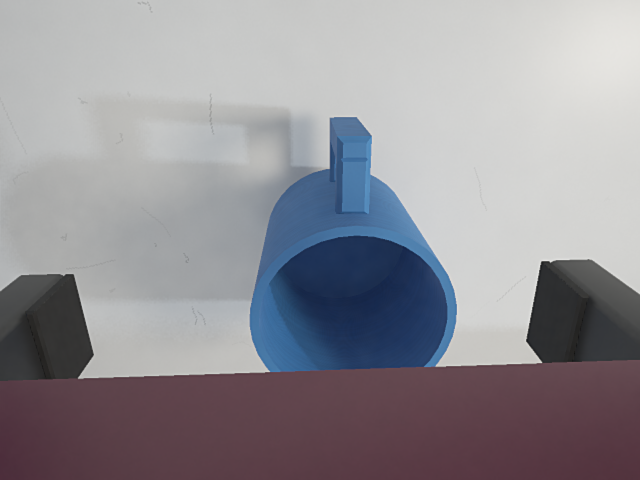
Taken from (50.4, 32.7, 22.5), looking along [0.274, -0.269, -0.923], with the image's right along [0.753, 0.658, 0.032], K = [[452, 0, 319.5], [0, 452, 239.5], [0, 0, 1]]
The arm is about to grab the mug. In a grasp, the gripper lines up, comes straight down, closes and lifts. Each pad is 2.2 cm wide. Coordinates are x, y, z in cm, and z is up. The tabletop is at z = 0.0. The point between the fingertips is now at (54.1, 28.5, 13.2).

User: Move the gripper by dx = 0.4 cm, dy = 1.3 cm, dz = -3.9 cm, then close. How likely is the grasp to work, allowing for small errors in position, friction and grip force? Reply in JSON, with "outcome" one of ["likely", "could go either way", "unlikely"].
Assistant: {"outcome": "unlikely"}
